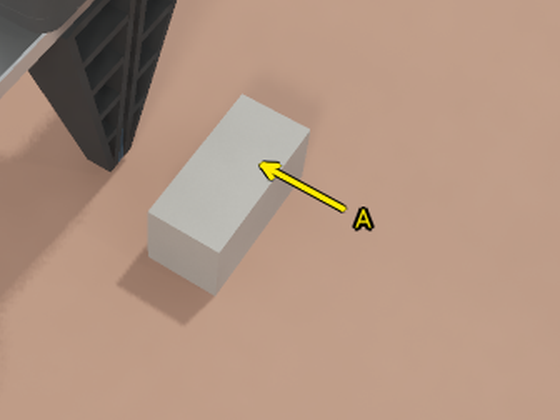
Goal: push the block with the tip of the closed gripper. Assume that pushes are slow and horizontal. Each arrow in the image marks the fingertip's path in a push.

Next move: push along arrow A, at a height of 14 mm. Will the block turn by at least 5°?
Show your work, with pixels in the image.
The push goes from [343, 208] to [263, 165].
In the image, it goes mostly left.
The center of mass is at [229, 193]. Projected to the push's height, it's at [229, 188].
The push's line passes above the center of mass.
Pushing left, above the center of mass, turns it counterclockwise.
Answer: Yes.
